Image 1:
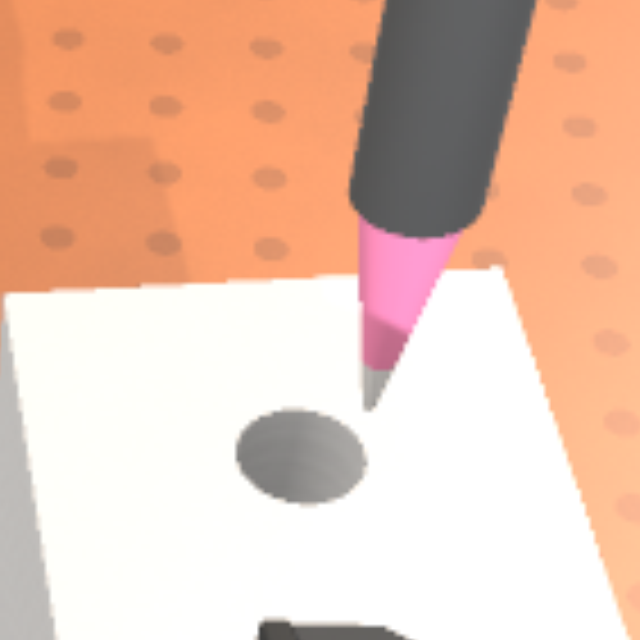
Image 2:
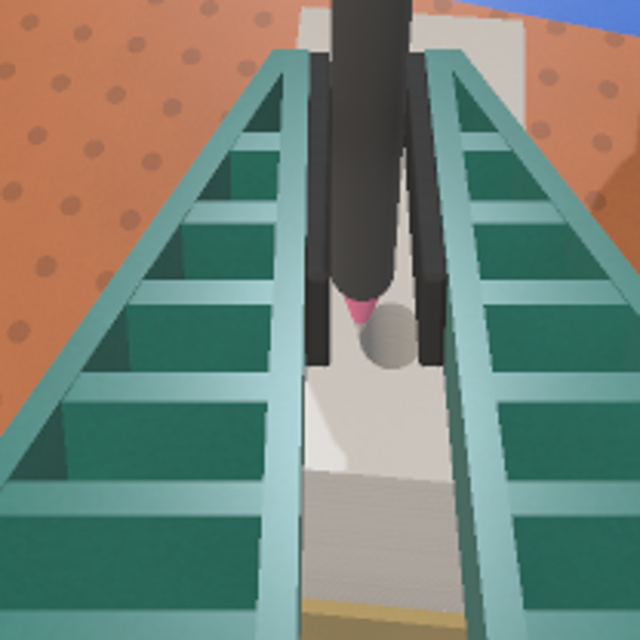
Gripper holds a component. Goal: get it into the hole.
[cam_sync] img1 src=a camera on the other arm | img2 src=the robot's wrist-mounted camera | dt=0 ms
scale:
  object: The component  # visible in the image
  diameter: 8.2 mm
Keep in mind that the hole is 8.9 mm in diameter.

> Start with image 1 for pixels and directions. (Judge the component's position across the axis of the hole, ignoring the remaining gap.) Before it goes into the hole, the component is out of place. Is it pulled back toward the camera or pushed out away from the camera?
Pushed out
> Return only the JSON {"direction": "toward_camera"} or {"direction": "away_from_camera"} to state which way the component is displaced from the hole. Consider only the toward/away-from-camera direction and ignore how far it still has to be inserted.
{"direction": "away_from_camera"}
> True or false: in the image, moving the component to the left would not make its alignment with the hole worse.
True
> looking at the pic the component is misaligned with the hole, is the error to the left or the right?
to the right
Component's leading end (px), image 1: [368, 406]
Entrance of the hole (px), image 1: [300, 456]
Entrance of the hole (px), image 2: [391, 335]
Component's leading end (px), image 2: [360, 328]
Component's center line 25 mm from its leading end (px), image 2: [363, 242]
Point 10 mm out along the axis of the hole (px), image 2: [391, 302]
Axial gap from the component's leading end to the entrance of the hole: 3.5 mm
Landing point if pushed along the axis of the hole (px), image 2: [360, 340]
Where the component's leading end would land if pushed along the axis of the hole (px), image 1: [358, 442]
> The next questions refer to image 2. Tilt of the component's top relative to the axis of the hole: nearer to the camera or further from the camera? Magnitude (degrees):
1 degree nearer
